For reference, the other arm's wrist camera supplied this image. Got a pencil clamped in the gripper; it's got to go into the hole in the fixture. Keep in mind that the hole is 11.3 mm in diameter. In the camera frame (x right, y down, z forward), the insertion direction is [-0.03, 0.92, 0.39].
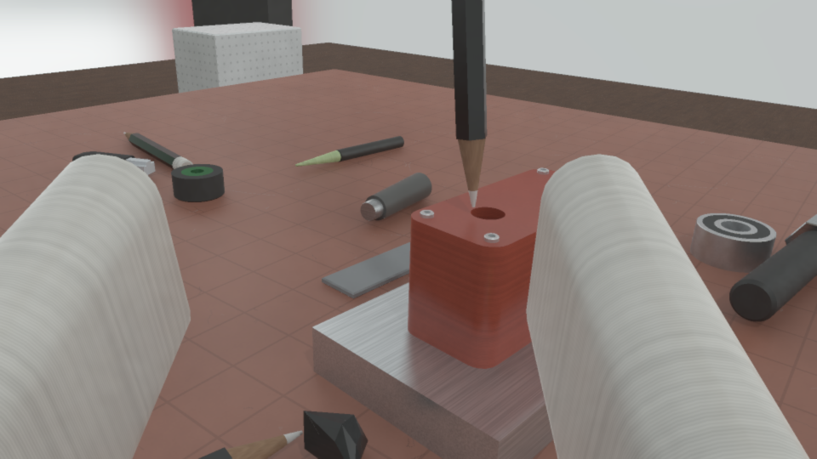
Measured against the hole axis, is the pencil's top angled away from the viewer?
yes

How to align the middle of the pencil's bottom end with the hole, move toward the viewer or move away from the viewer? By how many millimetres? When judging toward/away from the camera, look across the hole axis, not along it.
away, 2.5 mm

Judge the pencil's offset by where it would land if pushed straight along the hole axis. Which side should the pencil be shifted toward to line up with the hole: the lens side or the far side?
the far side

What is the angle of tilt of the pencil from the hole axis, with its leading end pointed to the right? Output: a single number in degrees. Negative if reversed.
5
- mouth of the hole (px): [487, 213]
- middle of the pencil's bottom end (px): [473, 206]
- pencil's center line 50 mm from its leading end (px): [469, 44]
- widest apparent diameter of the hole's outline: 35 px
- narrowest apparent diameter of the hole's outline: 12 px
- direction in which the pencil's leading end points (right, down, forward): [0.06, 0.94, 0.33]
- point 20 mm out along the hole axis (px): [492, 153]
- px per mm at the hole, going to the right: 3.1
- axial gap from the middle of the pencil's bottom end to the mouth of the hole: 2.8 mm
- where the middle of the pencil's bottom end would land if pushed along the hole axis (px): [472, 215]
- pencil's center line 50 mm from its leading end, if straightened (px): [485, 45]
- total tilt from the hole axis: 6 degrees
